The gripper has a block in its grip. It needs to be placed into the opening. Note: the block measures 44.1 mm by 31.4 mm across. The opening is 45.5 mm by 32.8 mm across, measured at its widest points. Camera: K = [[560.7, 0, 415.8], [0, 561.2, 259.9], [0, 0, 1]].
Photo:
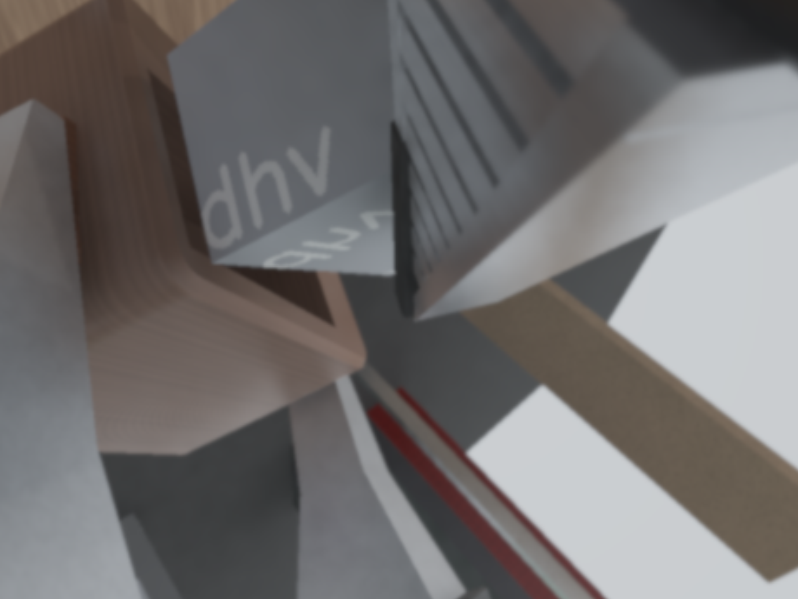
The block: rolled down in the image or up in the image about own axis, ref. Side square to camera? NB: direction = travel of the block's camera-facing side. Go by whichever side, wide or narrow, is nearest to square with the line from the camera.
Up
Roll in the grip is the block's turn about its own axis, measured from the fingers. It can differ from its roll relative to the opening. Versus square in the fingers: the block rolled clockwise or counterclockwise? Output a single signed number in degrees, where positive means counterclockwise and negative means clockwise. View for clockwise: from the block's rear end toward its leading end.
22
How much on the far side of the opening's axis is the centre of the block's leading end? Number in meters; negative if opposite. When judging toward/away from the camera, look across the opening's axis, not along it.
-0.0019
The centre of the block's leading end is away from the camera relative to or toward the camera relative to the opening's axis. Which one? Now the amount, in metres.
Toward, 0.0019 m
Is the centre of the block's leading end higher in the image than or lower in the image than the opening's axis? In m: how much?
Higher, 0.0015 m
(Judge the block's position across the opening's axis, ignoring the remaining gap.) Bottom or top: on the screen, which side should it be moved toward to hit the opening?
bottom
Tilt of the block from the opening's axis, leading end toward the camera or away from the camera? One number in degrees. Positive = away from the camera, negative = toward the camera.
20
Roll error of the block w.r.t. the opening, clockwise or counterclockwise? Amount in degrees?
Counterclockwise, 10°
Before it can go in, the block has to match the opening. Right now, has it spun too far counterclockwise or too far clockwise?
counterclockwise
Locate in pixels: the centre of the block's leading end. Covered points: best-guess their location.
(295, 184)
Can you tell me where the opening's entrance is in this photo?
(254, 216)
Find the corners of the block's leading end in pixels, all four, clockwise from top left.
(168, 60), (347, 136), (387, 273), (211, 261)
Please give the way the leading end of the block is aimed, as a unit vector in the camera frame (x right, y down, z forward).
[-0.83, 0.35, 0.43]
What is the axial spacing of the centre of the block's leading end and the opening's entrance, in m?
0.0096 m
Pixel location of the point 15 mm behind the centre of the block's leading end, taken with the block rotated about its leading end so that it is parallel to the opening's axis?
(373, 143)
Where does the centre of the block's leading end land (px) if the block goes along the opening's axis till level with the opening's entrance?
(247, 210)
